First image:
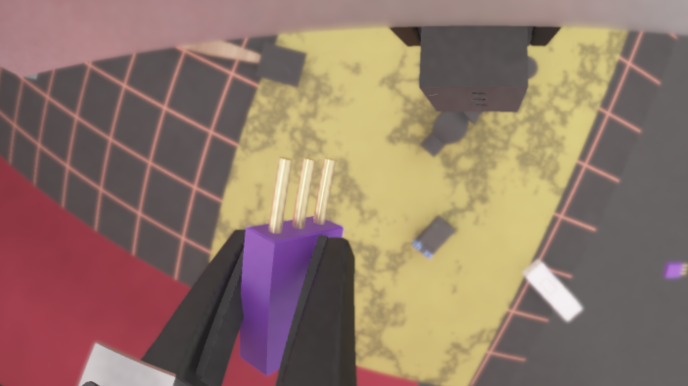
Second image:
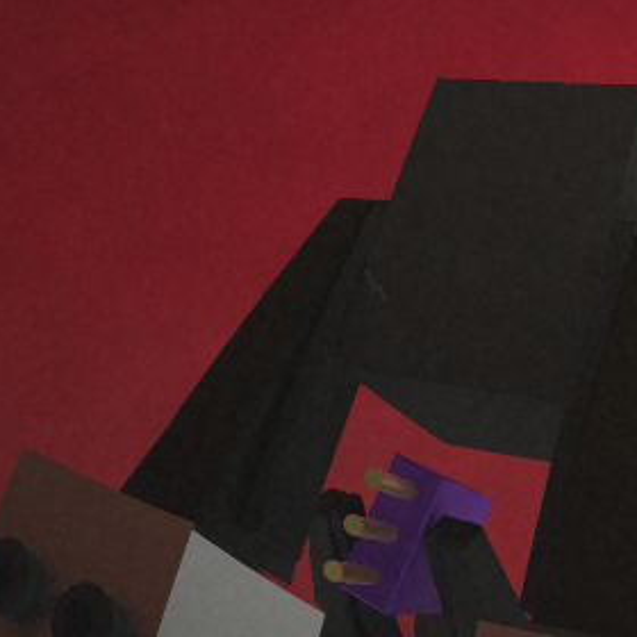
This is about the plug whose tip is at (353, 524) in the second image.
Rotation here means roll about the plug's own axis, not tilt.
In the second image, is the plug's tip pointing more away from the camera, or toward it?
toward
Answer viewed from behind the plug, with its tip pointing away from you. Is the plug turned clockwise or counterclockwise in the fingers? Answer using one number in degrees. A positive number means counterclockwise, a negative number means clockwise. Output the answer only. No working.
15.9
